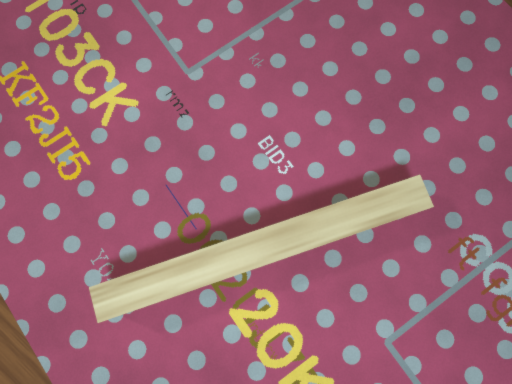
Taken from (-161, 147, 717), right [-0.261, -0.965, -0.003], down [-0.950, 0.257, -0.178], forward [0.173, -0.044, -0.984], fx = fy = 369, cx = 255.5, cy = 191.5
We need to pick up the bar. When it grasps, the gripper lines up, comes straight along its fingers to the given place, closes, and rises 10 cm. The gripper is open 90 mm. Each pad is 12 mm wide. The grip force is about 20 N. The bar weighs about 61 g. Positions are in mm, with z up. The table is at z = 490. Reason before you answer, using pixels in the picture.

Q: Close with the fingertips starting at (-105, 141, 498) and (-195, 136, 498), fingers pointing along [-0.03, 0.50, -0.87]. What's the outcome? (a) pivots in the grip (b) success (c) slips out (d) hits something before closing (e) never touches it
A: Open fingertips: (242, 166) and (292, 312)
Their height above the table: 8 mm
Way in: clear.
The fingers overlap it by 27 mm from their tips.
Width at the pads: 18 mm
Once gripped, the pads press on it head-on.
Weight: about 61 g
Center of mass: (263, 247)
The pads can hold that.
Answer: b
